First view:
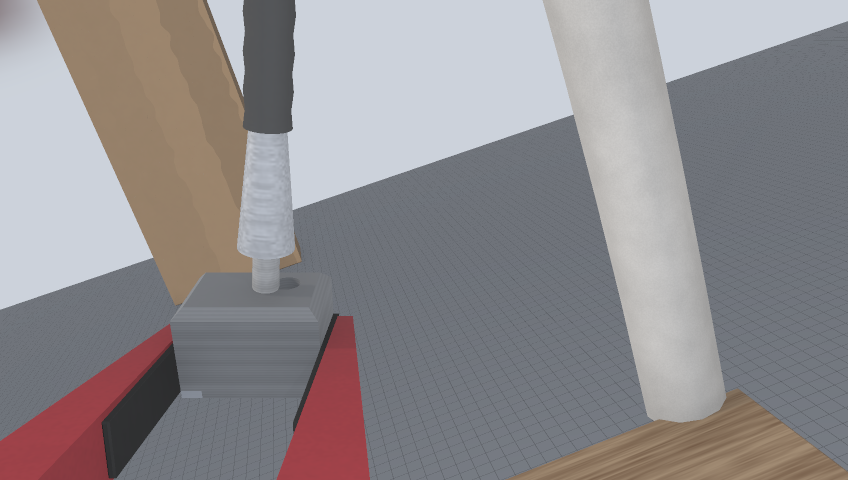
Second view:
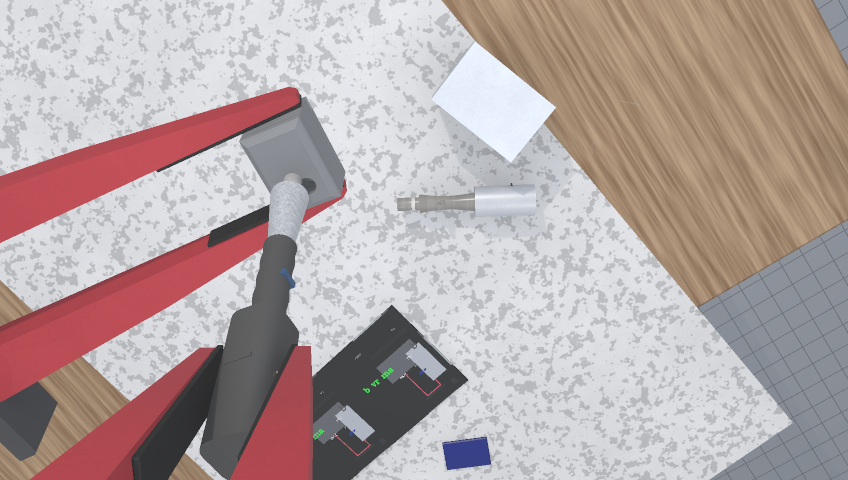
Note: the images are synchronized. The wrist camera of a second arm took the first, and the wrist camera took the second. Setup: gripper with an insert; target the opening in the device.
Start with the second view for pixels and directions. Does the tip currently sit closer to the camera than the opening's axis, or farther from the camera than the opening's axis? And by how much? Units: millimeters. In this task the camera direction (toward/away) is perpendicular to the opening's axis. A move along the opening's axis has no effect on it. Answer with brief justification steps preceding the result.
The second view: tip at (292, 180), opening at (307, 186)
The first view: tip at (265, 287), opening at (286, 283)
Let g be the gap along the axis, d the offset away from the second view's camera, and s the offset to the right in the second view
s ≈ -3.8 mm
In the second view it looks -0.5 mm out along the axis: 0.48 g + 0.88 d + 0.02 s = -0.5
In the first view it looks -0.4 mm out along the axis: 0.9 g - 0.35 d + 0.25 s = -0.4
Solving: g = 0.3 mm, d = -0.7 mm
Answer: closer, 0.7 mm
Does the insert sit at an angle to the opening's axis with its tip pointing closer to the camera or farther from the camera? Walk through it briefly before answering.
If it were straight, the insert would be seen about 29° from end-on
It's seen about 33° from end-on
Its tail end leans 33 - 29 = 4° farther from the camera, so its tip points closer to the camera
Answer: closer
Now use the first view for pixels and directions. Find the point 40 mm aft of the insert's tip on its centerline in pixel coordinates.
(269, 40)
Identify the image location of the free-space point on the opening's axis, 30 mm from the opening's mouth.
(271, 107)
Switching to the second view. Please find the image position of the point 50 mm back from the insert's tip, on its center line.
(266, 319)
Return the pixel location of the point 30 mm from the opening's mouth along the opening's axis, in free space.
(290, 250)
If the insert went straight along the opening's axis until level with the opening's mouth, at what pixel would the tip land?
(293, 179)
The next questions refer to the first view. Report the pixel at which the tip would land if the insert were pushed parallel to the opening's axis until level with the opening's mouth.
(265, 289)
